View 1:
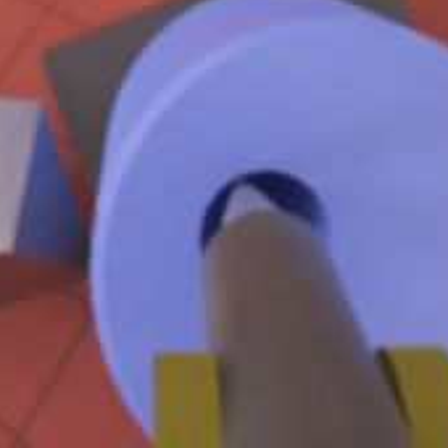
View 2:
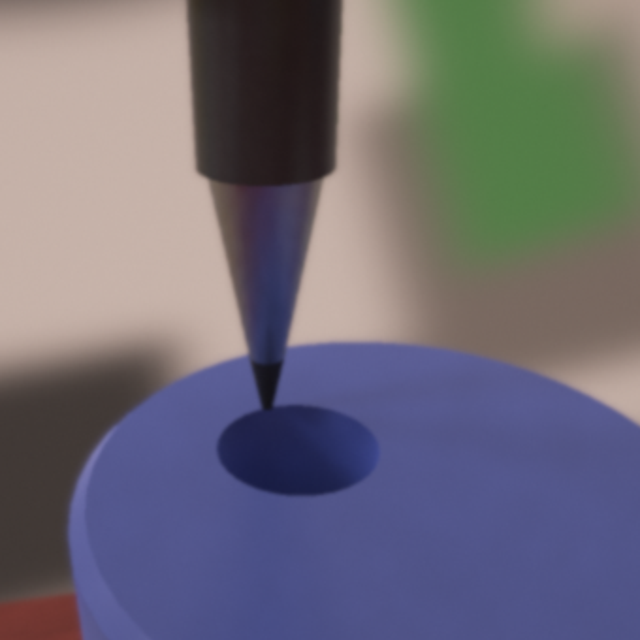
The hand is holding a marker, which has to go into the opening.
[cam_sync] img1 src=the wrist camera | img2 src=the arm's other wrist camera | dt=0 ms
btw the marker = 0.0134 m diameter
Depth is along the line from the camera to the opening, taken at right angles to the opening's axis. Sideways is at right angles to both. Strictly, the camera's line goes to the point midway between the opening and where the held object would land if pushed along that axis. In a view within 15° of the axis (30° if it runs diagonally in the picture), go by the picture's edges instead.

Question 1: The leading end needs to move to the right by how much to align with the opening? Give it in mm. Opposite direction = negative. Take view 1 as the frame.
0.5

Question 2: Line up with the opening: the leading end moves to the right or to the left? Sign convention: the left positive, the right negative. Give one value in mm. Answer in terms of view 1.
-0.5

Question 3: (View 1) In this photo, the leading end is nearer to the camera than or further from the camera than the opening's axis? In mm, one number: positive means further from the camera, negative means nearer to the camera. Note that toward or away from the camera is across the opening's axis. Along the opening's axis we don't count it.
-7.7

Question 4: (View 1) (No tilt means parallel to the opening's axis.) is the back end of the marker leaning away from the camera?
yes
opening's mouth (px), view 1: (266, 238)
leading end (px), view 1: (240, 183)
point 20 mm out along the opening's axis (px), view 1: (289, 300)
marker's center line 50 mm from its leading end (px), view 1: (302, 407)
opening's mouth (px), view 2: (297, 445)
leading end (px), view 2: (267, 407)
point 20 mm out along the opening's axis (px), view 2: (302, 263)
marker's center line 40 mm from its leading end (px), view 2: (264, 21)
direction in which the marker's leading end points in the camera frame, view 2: [0.01, 0.88, 0.48]
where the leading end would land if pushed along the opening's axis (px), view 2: (267, 411)
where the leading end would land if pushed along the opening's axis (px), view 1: (240, 182)
